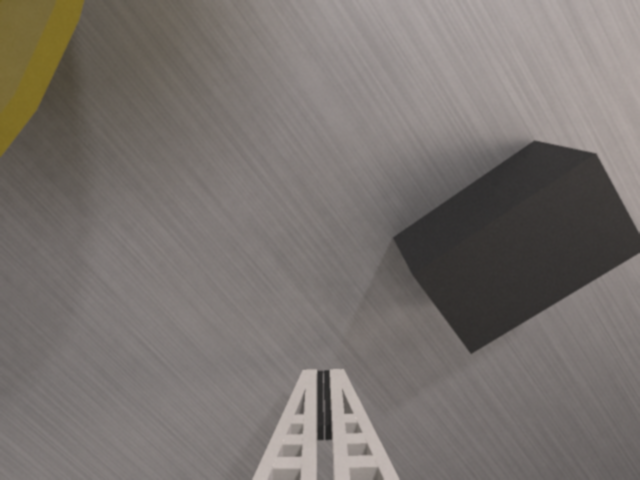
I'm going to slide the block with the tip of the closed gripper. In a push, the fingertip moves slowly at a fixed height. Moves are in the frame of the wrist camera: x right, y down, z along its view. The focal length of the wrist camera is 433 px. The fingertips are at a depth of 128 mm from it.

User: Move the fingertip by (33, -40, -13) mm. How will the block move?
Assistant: It slides, and turns clockwise by about 15° (seen from above).

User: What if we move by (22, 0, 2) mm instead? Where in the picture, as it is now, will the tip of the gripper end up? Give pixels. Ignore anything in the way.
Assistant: (396, 375)
